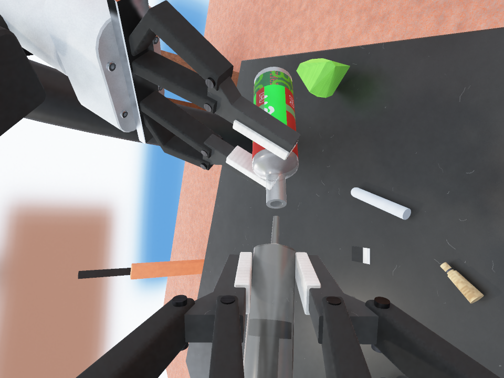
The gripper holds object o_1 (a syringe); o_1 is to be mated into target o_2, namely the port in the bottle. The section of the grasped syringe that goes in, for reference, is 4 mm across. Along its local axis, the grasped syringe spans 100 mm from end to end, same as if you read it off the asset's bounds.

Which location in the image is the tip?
(276, 216)
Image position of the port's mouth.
(276, 204)
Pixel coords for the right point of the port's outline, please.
(282, 203)
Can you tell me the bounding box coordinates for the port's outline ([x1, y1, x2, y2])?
[270, 201, 282, 206]
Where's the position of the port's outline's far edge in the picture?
(276, 206)
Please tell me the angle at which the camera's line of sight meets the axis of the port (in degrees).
62 degrees
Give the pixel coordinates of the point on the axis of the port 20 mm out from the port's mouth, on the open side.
(277, 241)
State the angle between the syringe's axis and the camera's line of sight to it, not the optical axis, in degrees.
67 degrees
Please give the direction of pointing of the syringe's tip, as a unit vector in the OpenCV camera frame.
[0.08, -0.87, 0.48]
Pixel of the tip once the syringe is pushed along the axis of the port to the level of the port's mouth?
(276, 207)
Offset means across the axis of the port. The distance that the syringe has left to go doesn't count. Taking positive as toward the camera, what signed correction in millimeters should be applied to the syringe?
+4 mm
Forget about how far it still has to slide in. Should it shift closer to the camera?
Yes
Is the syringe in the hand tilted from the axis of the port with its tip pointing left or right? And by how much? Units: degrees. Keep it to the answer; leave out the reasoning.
Right, 4 degrees
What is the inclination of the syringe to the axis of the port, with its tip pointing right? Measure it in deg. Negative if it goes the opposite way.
4
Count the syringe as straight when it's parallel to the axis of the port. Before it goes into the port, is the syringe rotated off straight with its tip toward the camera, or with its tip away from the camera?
It's rotated with its tip toward the camera.
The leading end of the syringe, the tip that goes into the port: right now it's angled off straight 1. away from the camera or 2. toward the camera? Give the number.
2
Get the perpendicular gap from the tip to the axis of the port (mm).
4 mm
